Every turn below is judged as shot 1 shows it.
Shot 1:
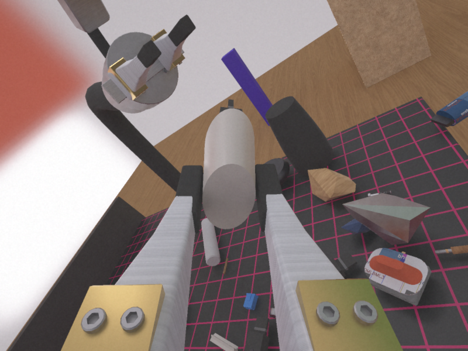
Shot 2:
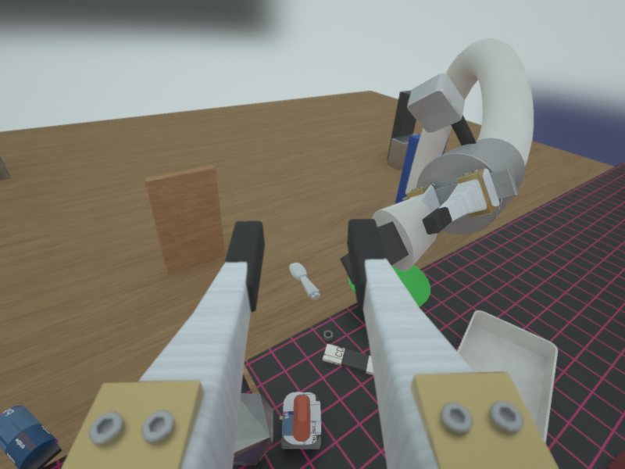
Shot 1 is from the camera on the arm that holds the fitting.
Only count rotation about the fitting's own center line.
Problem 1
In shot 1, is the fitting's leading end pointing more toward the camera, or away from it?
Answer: away
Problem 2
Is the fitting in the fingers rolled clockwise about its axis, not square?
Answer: yes
